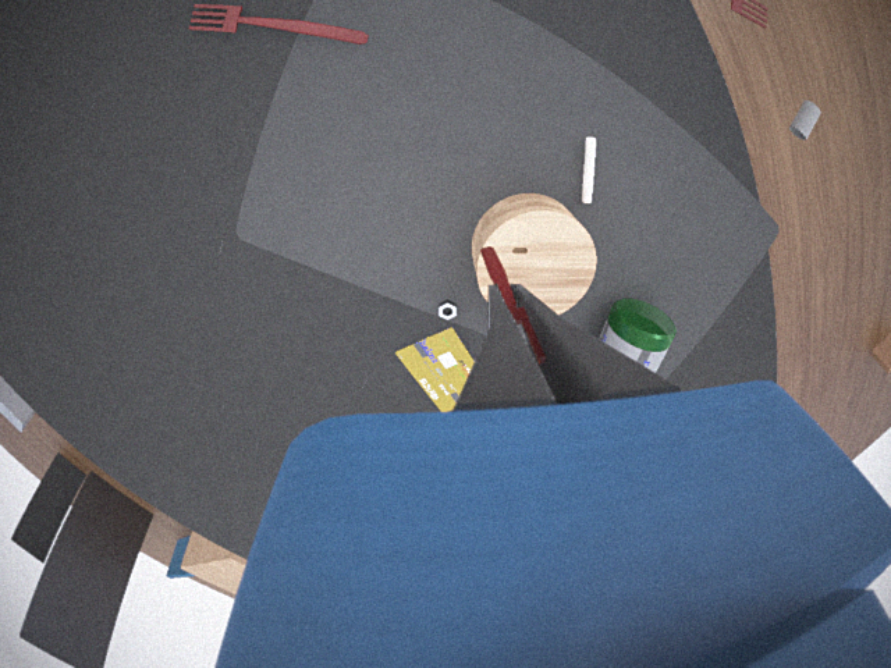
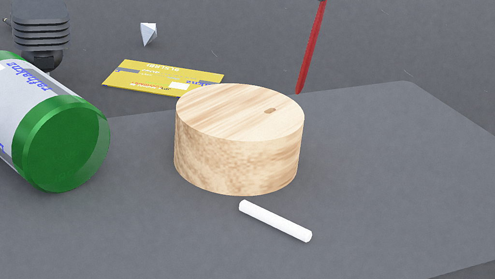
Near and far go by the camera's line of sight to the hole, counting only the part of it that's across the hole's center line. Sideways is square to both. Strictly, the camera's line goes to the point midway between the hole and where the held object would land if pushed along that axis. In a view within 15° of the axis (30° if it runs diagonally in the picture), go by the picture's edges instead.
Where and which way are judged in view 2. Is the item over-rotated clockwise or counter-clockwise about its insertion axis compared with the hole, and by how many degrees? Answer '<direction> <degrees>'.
counter-clockwise 9

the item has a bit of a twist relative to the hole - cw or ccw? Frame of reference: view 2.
ccw

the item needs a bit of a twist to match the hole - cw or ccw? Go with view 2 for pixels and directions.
cw

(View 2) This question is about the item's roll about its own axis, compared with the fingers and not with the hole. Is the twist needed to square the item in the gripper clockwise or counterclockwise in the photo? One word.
clockwise

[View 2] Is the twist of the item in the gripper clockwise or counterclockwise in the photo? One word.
counterclockwise

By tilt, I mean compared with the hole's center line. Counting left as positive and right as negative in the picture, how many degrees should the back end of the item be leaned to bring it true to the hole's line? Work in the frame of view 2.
7°

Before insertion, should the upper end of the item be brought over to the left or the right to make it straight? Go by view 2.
left

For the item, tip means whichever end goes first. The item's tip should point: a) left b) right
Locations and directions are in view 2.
b

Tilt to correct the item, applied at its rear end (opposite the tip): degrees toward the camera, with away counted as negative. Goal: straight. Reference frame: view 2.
-4°

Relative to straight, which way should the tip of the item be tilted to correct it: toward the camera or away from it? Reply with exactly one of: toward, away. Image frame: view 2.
toward

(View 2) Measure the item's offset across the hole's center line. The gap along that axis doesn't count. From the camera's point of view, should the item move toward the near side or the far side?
Toward the near side.

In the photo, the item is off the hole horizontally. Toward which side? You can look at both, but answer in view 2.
The right side

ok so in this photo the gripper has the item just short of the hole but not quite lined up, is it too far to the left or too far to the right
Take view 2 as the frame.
too far to the right
